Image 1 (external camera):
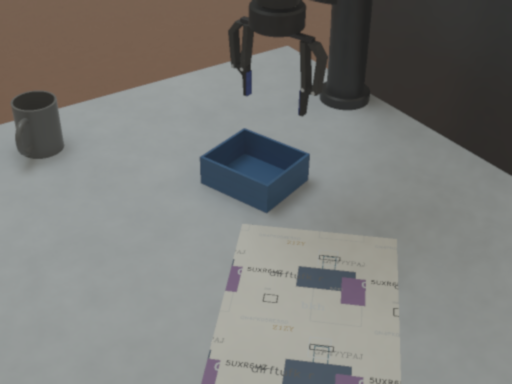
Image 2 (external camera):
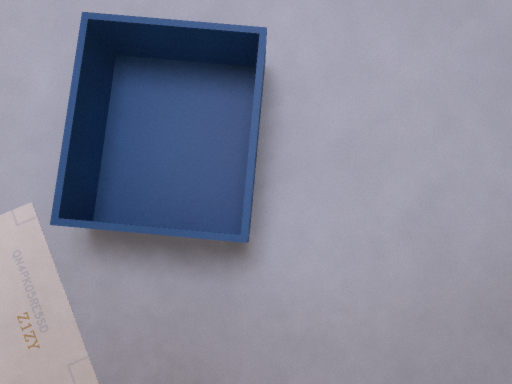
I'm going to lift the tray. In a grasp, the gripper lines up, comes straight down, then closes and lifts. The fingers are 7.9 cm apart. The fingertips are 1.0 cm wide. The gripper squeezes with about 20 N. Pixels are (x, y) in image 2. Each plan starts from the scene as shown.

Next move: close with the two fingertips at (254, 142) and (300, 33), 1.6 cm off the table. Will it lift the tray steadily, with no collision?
No

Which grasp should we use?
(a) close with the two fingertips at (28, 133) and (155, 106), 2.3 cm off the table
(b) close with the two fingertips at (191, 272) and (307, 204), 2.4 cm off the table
(a)

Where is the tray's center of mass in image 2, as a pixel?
(173, 137)

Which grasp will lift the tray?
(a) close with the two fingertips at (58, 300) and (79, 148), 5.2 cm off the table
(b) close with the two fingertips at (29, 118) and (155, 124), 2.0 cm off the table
(b)
